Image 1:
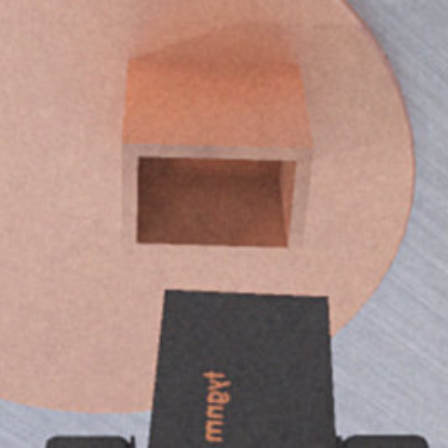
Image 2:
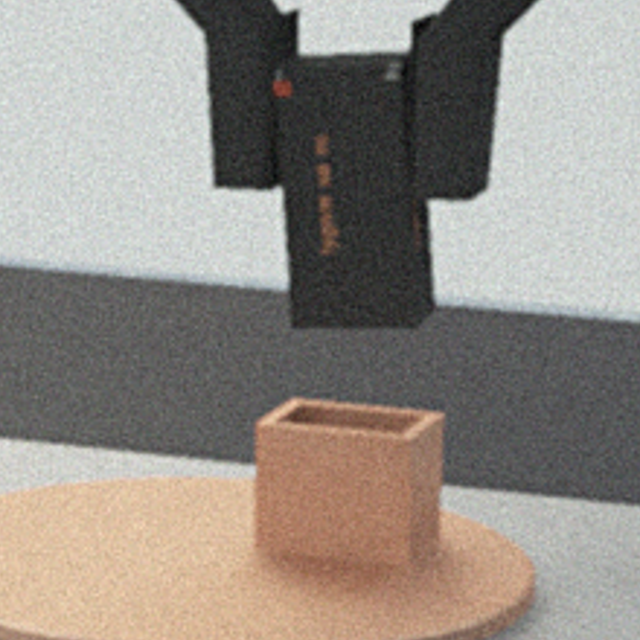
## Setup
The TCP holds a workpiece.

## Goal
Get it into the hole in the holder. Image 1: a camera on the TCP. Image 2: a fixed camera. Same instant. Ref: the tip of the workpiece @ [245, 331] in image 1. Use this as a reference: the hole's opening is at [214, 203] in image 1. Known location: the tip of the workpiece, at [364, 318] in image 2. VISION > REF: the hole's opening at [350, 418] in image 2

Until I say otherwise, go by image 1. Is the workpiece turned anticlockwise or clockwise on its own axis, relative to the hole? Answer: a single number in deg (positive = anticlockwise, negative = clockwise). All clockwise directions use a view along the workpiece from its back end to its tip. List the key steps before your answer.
Across its tip, its midline runs from [165, 327] to [326, 335]
Matched to the hole, that would run from [165, 325] to [325, 338]
So it's rolled about 3° anticlockwise
=> 3

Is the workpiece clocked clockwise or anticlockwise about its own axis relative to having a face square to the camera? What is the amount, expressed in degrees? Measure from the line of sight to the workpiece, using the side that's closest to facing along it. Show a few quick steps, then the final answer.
Across its tip, its midline runs from [165, 327] to [326, 335]
Square to the camera, that would run from [165, 327] to [325, 336]
So it's rolled about 0°
=> 0°

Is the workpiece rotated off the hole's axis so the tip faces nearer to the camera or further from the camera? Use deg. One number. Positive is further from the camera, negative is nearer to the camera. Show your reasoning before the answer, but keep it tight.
If it were straight, the workpiece would be seen about 46° from end-on
It's seen about 49° from end-on
Its back end leans 49 - 46 = 3° further from the camera, so its tip points nearer to the camera
=> -3

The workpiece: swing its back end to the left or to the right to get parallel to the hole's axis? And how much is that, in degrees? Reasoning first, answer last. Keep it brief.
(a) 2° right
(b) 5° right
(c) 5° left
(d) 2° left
Tip at [245, 331]
10 mm back along its center line: [243, 392]
If it were straight, that would be at [249, 390]
The difference has a component of 5.9 px to the left
At about 7.82 px/mm, that's 5.9 / 7.82 = 0.8 mm
Its back end leans asin(0.8 / 10) = 5° that way, so its tip points to the right
=> b

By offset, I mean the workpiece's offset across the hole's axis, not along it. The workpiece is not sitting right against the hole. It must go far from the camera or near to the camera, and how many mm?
Near to the camera, by 6.5 mm.

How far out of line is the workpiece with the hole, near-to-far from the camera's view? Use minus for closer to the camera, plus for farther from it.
+6.5 mm
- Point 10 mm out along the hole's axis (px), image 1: [216, 249]
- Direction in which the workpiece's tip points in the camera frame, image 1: [0.09, -0.53, 0.84]
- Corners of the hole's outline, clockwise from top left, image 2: [272, 422], [301, 403], [427, 415], [401, 434]
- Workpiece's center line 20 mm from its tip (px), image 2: [356, 205]
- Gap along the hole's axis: 19.3 mm
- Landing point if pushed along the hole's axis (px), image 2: [361, 428]
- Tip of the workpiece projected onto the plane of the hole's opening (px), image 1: [238, 236]

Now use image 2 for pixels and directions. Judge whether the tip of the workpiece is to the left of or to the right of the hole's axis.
Right

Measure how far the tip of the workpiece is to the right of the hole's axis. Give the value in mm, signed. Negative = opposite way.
2.0
